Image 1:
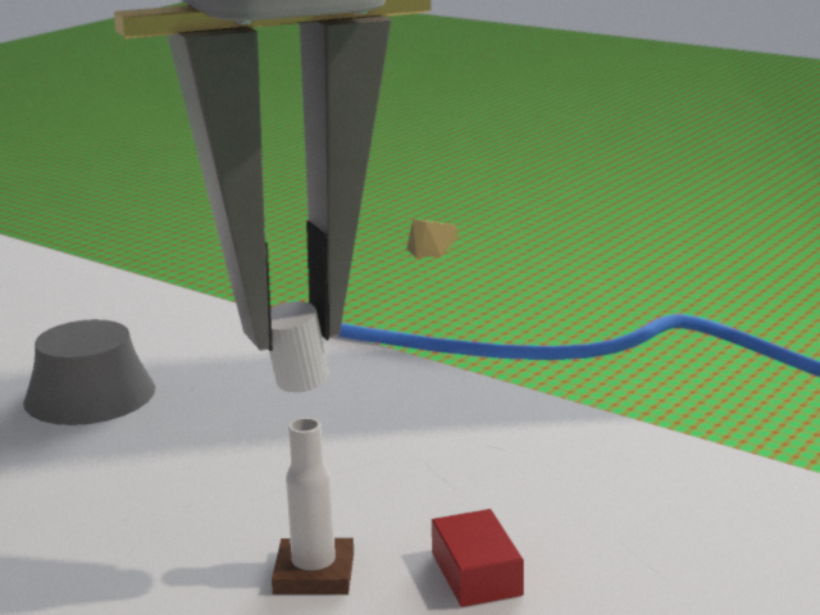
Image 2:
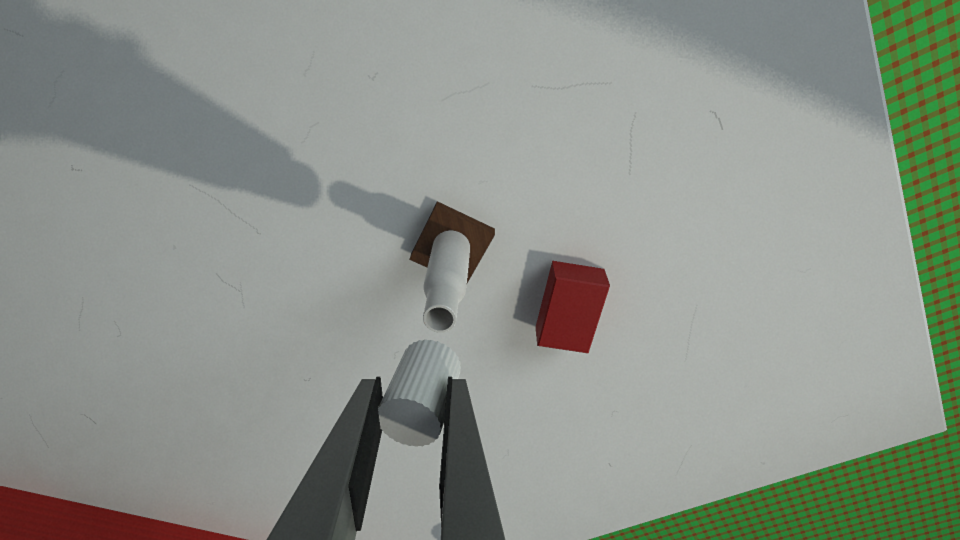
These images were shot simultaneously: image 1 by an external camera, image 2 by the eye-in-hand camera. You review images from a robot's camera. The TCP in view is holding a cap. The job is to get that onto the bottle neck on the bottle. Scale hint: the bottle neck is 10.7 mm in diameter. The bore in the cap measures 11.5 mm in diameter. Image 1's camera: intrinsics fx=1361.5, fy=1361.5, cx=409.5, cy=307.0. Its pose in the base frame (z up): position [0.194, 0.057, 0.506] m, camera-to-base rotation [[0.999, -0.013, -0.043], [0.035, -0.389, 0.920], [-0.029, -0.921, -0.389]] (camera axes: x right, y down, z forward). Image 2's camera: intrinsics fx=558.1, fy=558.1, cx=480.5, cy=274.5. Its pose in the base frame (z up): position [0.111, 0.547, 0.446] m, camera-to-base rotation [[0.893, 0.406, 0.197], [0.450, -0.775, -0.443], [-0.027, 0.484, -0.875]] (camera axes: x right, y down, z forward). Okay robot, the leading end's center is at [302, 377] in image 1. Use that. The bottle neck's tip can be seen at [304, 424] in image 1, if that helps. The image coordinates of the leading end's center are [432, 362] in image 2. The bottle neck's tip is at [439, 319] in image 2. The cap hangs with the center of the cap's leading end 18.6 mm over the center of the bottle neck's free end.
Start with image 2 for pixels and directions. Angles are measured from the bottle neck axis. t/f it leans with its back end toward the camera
false
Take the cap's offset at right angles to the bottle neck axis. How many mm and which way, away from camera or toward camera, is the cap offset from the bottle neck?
3.0 mm away from the camera.
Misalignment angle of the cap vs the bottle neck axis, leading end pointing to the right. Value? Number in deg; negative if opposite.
8
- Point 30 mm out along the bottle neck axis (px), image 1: [299, 341]
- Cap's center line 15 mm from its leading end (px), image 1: [293, 338]
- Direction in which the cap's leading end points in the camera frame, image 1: [0.15, 0.86, 0.49]
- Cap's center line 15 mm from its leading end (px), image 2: [417, 399]
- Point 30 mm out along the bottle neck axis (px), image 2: [429, 380]
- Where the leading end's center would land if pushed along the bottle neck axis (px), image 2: [438, 326]
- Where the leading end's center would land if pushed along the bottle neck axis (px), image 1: [306, 428]
